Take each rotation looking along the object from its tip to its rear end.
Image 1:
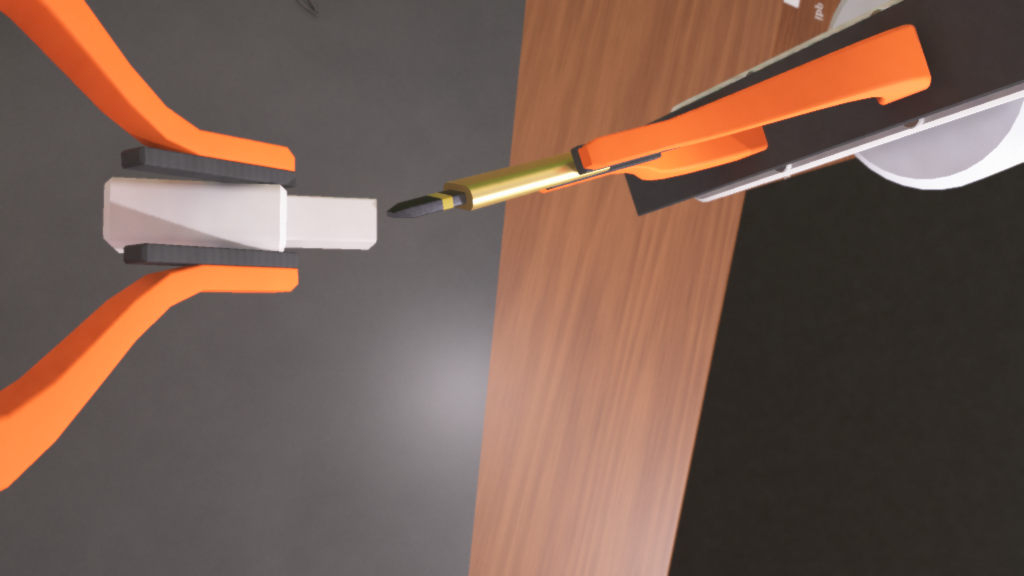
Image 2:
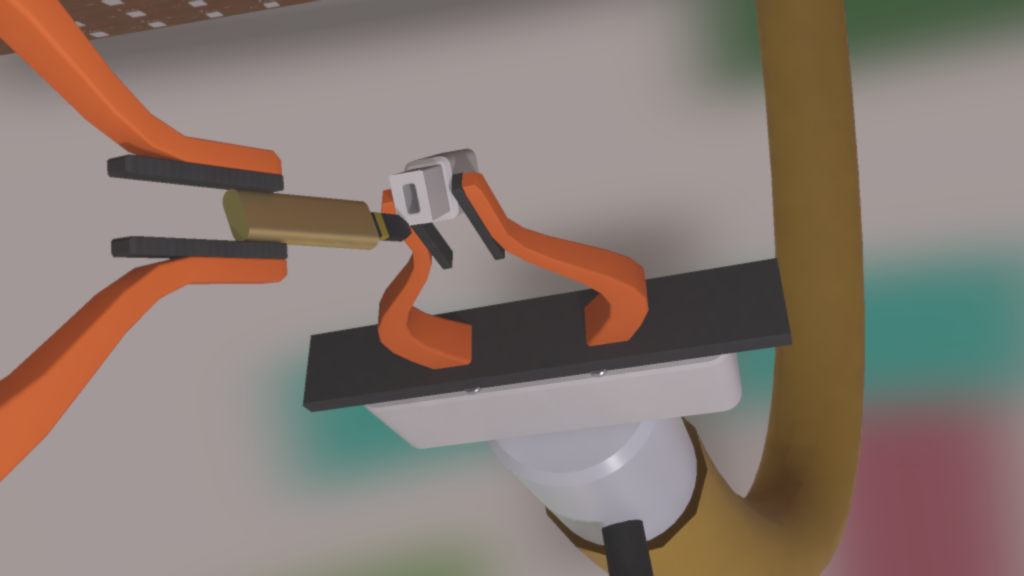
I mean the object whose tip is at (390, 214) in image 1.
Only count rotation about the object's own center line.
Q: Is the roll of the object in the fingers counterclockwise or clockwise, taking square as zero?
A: clockwise
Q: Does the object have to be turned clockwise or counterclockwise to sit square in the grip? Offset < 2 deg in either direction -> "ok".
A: counterclockwise
